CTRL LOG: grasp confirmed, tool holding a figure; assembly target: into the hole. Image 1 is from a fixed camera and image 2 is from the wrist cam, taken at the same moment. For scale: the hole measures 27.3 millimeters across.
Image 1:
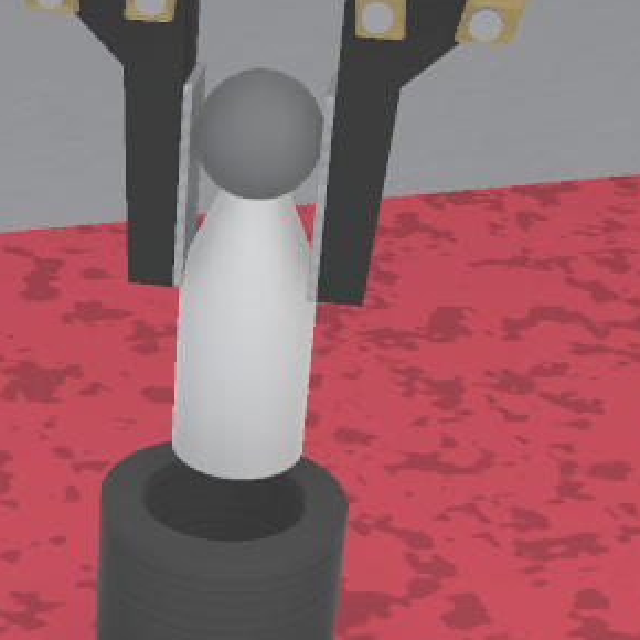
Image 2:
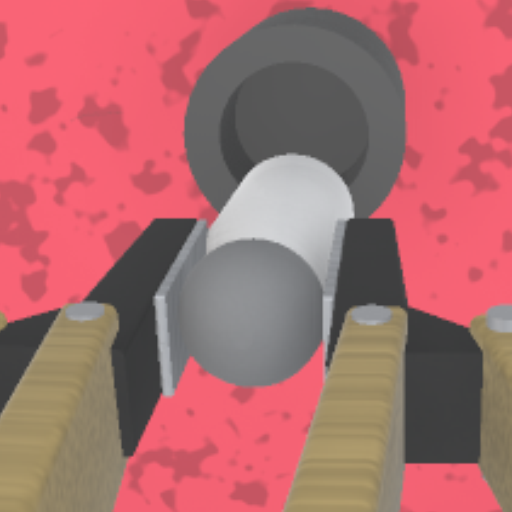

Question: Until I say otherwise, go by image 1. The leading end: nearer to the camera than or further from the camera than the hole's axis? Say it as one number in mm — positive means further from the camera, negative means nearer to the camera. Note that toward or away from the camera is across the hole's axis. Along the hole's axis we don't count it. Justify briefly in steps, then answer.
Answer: Image 1: leading end at (236, 447), hole at (223, 497)
Image 2: leading end at (293, 213), hole at (293, 136)
Let g be the gap along the axis, d the offset away from image 1's camera, and s the offset to the right in image 1
s ≈ 1.6 mm
In image 1 it looks 8.6 mm out along the axis: 0.86 g + 0.51 d = 8.6
In image 2 it looks 12.5 mm out along the axis: 0.22 g + 0.82 d + 0.52 s = 12.5
Solving: g = 1.9 mm, d = 13.7 mm
Answer: +13.7
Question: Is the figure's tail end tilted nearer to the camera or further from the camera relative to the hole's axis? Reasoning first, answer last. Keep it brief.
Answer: If it were straight, the figure would be seen about 61° from end-on
It's seen about 59° from end-on
Its tail end leans 61 - 59 = 2° nearer to the camera, so its leading end points further from the camera
Answer: Nearer
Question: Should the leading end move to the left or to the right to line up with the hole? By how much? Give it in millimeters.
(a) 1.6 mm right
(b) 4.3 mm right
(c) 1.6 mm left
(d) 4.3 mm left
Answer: c
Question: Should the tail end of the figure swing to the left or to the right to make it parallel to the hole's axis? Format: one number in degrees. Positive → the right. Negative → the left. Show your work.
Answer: Leading end at (236, 447)
50 mm back along its center line: (256, 170)
If it were straight, that would be at (257, 166)
The difference has a component of 0.5 px to the left
At about 6.47 px/mm, that's 0.5 / 6.47 = 0.1 mm
Its tail end leans asin(0.1 / 50) = 0° that way
Answer: 0
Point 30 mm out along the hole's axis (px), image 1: (235, 331)
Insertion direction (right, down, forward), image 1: [-0.02, 0.86, 0.51]
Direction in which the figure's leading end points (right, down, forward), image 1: [-0.01, 0.84, 0.53]
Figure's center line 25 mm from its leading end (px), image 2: (278, 250)
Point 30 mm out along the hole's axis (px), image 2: (274, 175)
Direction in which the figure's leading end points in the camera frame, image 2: [0.00, -0.22, 0.98]
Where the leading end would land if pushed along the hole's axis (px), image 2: (294, 210)
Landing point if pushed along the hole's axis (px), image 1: (236, 456)
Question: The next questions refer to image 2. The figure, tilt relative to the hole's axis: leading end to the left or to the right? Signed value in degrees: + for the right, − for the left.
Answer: 0
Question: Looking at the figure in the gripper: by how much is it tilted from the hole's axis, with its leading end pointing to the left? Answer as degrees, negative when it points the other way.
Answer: 0
